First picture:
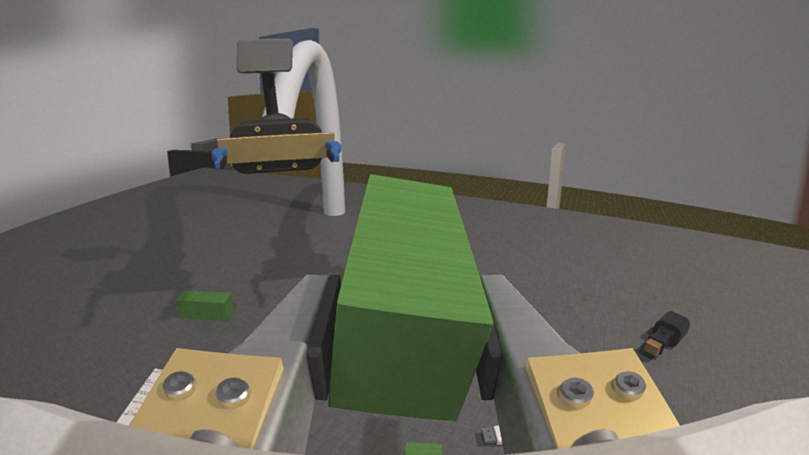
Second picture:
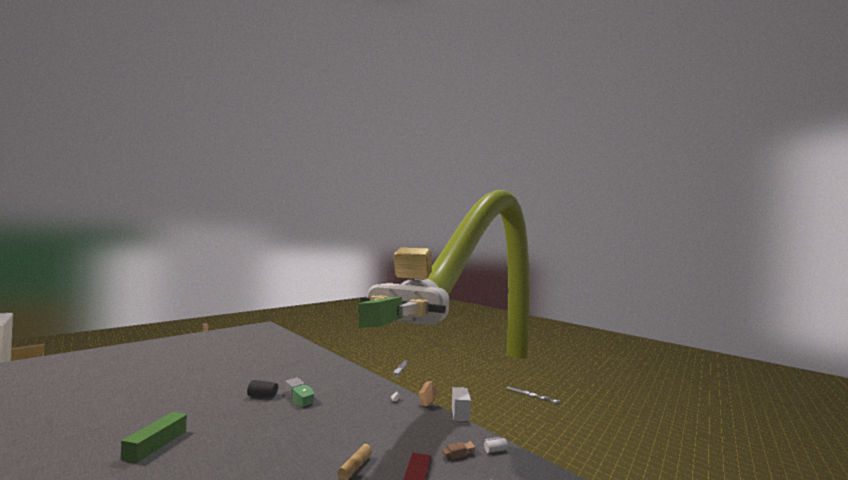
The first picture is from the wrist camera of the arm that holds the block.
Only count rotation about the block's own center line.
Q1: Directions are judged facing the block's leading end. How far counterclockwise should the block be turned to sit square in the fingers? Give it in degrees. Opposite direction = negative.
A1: -10
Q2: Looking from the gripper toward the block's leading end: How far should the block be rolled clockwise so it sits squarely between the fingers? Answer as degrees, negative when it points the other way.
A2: -10
